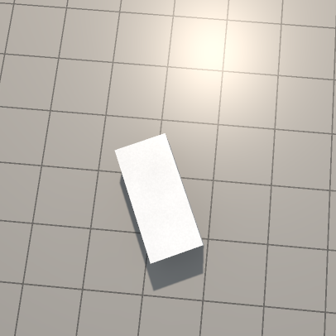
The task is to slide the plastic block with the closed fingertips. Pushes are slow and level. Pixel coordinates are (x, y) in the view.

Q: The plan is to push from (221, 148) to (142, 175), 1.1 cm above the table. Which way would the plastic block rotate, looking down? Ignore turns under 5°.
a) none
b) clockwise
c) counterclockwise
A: c

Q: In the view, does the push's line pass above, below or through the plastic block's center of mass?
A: Above it

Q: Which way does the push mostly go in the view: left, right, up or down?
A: left
